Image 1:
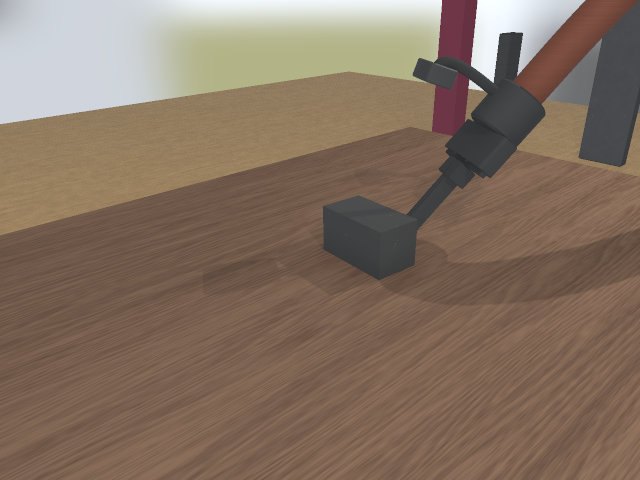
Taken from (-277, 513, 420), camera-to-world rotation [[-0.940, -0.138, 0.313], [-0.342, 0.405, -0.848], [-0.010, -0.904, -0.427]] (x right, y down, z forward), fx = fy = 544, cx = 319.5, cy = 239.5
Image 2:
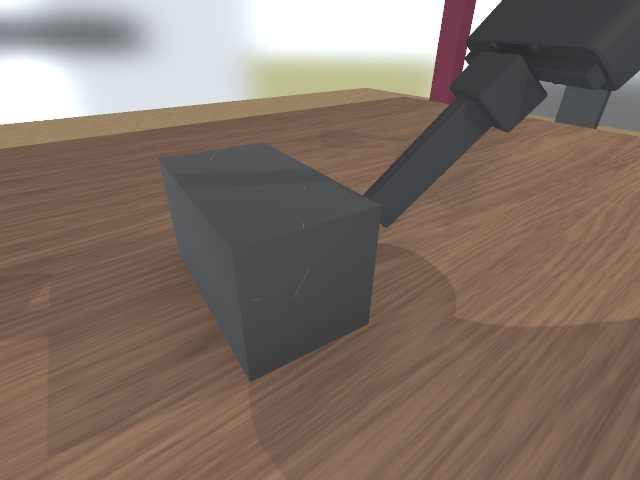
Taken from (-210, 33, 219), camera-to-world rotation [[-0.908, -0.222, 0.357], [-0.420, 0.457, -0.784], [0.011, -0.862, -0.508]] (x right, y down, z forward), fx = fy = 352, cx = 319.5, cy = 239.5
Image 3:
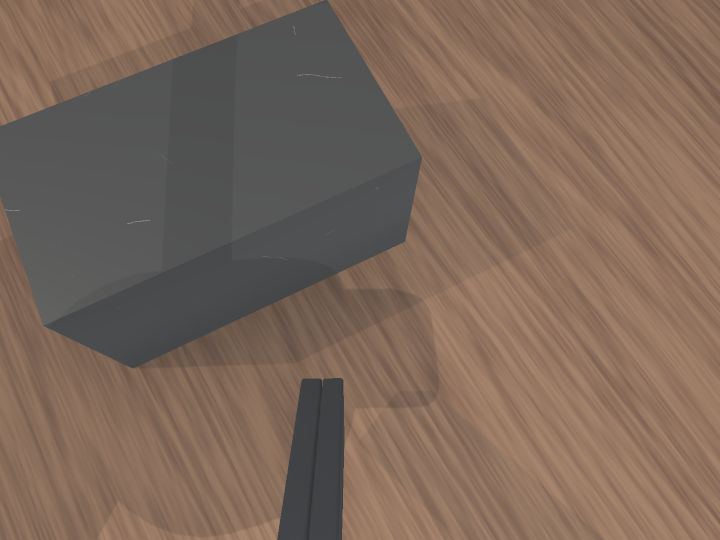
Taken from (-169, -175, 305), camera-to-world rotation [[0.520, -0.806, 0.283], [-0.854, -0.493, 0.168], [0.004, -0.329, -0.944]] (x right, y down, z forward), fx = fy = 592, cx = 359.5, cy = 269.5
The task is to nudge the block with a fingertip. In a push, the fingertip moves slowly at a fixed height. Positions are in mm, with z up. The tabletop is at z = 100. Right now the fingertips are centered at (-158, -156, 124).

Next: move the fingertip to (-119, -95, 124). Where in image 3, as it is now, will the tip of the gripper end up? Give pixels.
(232, 210)

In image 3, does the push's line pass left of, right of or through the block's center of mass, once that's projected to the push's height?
Through it

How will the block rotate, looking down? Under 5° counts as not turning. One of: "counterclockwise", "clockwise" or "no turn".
no turn
